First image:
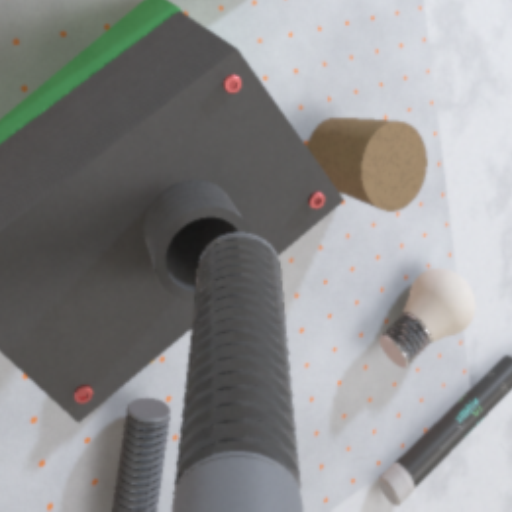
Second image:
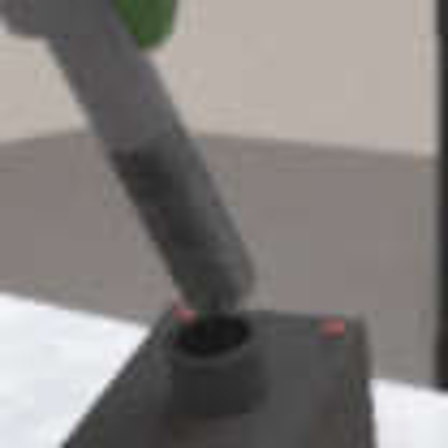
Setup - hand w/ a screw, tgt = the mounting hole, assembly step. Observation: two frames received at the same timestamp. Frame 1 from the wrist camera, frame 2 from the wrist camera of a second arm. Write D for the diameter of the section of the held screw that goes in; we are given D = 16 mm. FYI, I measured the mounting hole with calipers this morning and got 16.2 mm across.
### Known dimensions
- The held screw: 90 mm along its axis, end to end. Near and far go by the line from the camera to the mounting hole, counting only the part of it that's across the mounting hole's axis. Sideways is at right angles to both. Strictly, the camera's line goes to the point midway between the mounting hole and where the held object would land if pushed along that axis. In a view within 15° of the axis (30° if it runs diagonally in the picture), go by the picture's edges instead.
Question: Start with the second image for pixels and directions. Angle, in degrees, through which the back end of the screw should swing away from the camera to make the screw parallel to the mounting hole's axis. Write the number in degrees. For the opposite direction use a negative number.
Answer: 13

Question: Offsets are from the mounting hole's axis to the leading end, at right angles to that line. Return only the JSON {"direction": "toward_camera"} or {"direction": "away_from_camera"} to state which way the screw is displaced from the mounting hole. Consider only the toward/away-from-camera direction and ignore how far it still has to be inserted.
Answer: {"direction": "away_from_camera"}

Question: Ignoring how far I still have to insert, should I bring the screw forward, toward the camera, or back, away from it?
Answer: I should bring it forward.

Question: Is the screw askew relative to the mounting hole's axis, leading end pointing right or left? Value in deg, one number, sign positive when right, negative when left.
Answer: 13

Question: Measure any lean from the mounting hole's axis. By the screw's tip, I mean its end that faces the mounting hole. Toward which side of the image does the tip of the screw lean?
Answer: Right
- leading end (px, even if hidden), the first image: (239, 266)
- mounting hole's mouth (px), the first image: (205, 254)
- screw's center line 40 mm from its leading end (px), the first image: (237, 463)
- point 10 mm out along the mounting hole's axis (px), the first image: (218, 281)
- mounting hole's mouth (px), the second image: (212, 335)
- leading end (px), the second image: (220, 287)
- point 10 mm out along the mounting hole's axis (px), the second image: (205, 293)
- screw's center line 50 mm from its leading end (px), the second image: (126, 104)
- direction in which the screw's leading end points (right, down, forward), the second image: [0.42, 0.68, 0.60]
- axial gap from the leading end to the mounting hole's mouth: 8.9 mm
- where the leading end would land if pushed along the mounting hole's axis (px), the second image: (226, 324)
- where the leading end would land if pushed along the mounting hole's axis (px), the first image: (226, 243)
